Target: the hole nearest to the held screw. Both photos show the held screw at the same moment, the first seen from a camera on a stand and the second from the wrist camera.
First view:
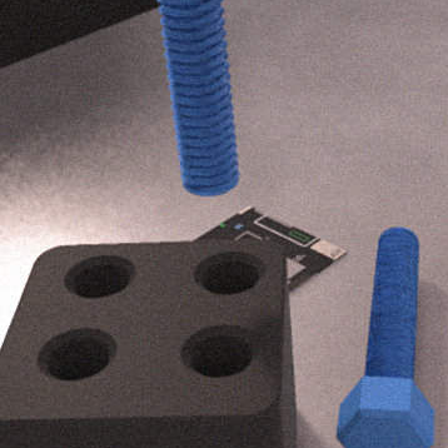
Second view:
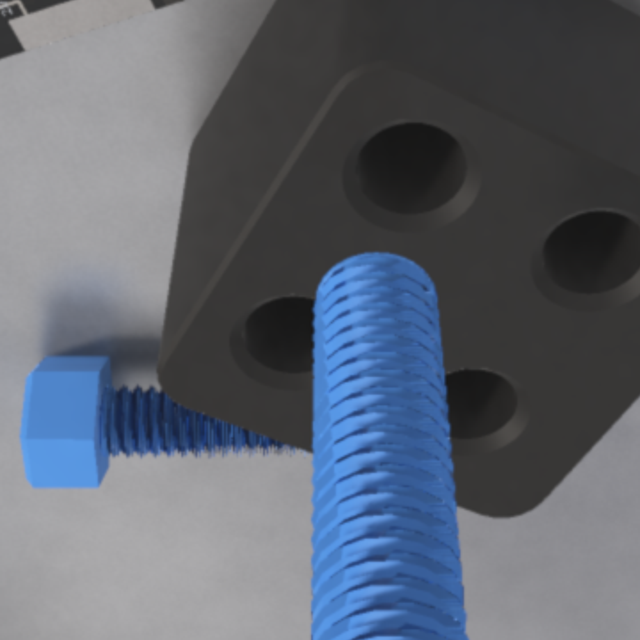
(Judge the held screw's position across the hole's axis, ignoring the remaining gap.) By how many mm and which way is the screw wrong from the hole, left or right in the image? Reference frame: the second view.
6.0 mm left

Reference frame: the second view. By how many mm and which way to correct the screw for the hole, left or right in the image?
6.0 mm right
